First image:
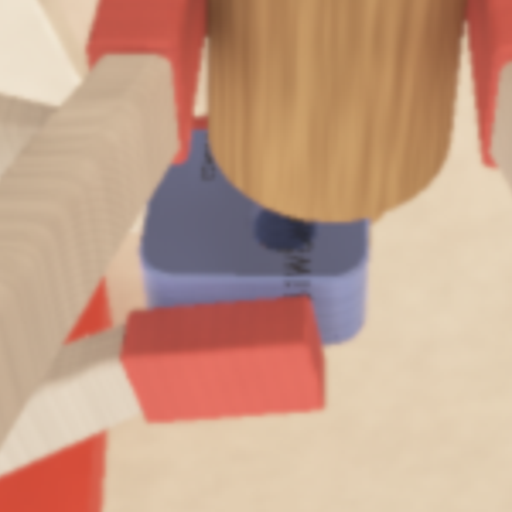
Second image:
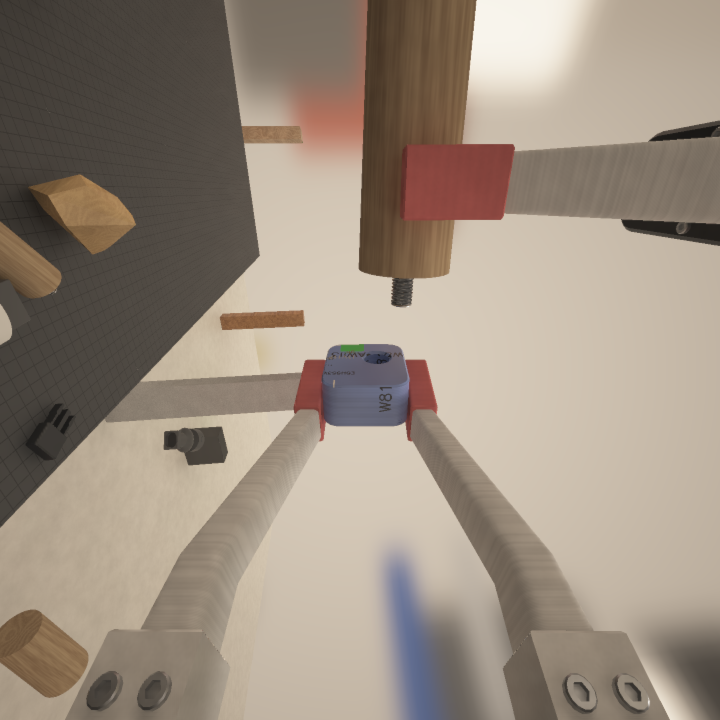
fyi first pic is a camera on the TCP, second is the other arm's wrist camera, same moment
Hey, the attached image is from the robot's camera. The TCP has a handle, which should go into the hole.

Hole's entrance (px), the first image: (285, 221)
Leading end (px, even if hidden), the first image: (327, 186)
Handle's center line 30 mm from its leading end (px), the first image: (335, 23)
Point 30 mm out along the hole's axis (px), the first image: (282, 77)
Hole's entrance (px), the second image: (376, 357)
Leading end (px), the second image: (401, 304)
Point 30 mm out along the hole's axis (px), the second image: (377, 276)
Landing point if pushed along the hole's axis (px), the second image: (399, 350)
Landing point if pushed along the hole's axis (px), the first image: (326, 270)
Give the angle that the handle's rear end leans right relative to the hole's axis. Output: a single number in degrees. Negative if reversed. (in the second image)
1.2
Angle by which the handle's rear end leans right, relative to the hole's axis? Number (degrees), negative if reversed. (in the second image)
1.2
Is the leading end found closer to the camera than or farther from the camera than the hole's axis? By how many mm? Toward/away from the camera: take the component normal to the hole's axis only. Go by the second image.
Farther, 7.0 mm
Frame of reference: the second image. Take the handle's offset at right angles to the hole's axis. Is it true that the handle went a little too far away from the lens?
Yes
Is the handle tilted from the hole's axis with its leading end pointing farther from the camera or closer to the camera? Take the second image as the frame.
Closer
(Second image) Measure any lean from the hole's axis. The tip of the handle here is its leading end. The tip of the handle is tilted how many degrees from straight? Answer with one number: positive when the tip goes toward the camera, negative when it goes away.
+1.6°
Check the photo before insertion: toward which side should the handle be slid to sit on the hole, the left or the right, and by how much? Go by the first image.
The left, 6.0 mm
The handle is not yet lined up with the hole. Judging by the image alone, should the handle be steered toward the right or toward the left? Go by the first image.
Toward the left
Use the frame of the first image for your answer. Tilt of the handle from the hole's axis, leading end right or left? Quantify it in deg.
Left, 1.4 degrees
